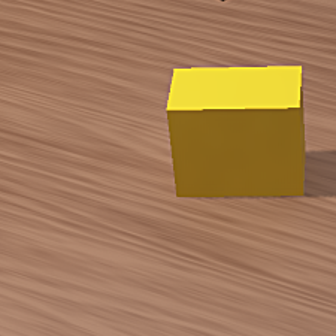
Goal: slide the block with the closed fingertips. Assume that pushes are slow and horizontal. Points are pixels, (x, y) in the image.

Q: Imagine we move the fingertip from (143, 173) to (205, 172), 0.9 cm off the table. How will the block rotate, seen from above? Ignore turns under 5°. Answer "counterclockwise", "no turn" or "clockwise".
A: counterclockwise
